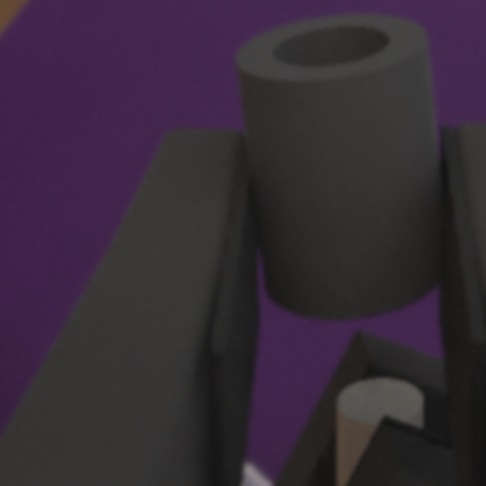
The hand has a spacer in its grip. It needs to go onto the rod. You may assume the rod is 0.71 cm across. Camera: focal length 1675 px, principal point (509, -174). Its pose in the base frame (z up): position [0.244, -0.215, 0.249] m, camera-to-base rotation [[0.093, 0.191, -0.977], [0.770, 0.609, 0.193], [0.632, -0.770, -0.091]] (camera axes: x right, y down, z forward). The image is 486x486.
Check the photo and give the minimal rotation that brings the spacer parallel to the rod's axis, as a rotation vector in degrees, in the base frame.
[-6, 0, 0]
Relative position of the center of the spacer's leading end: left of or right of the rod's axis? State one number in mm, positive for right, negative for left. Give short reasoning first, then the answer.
Leading end at (357, 275), rod at (380, 400)
Gap along the axis ≈ 8.8 mm
Pushed straight on, it lands at (358, 372)
Its miss has a component of 22.2 px left
Scale that way ≈ 11.99 px/mm
Offset = 22.2 / 11.99 = 1.9 mm
So: -1.9
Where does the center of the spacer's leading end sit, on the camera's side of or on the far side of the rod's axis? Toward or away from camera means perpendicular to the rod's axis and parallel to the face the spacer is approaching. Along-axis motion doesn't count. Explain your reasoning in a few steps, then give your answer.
Leading end at (357, 275), rod at (380, 400)
Gap along the axis ≈ 8.8 mm
Pushed straight on, it lands at (358, 372)
Its miss has a component of 29.0 px away from the camera
Scale that way ≈ 6.19 px/mm
Offset = 29.0 / 6.19 = 4.7 mm
So: far side
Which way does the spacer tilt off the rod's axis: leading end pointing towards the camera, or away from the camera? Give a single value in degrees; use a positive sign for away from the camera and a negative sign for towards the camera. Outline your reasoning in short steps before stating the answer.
If it were straight, the spacer would be seen about 64° from end-on
It's seen about 64° from end-on
Its back end leans 64 - 64 = 0°
So: 0
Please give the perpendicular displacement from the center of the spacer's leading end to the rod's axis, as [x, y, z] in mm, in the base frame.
[4.7, 1.4, 1.1]
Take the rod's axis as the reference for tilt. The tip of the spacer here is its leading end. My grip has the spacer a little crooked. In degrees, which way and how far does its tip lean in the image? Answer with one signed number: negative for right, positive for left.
-6°
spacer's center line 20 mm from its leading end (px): (332, 50)
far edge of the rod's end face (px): (380, 378)
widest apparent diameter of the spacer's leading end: 186 px
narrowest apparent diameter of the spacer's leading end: 85 px
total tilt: 6 deg
